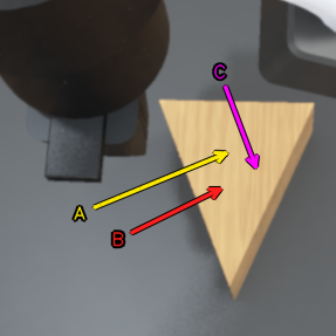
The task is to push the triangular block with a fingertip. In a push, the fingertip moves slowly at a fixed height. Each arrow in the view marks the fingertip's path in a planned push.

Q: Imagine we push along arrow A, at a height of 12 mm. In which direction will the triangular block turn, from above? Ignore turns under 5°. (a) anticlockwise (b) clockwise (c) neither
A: b

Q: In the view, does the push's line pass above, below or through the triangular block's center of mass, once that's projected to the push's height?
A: Above it

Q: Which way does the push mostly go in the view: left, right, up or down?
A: right

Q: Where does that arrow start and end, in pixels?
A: From (94, 207) to (225, 153)
